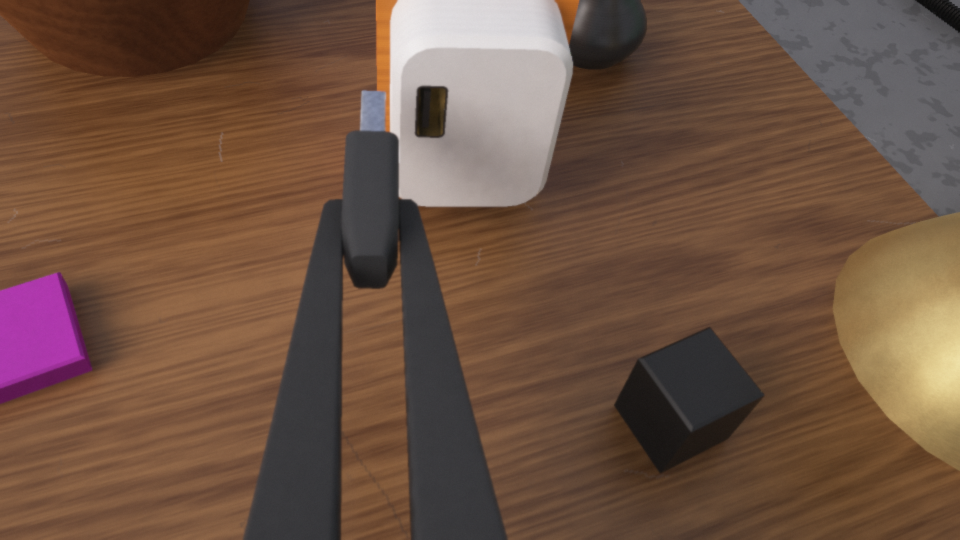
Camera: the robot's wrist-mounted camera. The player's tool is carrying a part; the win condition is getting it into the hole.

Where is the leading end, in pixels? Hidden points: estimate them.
(373, 113)

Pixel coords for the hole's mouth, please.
(431, 112)

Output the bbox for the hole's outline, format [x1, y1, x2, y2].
[417, 87, 445, 135]

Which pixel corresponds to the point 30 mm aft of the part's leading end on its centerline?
(370, 238)

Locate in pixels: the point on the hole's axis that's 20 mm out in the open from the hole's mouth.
(436, 184)

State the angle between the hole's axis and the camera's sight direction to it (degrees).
42°

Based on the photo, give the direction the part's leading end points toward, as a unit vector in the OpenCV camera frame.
[-0.05, -0.83, 0.56]

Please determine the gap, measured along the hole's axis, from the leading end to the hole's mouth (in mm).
6.3 mm

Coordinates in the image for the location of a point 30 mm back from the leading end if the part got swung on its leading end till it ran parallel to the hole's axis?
(375, 234)

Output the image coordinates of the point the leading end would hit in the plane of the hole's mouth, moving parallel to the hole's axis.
(373, 92)

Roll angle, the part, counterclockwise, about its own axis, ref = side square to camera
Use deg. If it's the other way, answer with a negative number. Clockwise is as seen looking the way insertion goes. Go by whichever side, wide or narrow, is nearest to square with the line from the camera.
1

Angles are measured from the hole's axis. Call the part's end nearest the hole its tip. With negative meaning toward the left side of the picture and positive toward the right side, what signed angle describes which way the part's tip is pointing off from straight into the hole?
+2°

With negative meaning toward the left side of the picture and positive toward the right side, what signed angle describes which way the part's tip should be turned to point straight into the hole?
-2°

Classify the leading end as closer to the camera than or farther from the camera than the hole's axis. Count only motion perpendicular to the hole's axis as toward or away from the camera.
closer

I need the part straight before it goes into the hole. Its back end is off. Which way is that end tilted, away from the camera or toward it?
Away from the camera.

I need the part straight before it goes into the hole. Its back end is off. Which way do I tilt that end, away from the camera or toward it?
Toward the camera.

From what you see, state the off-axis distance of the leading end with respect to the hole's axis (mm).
12.6 mm
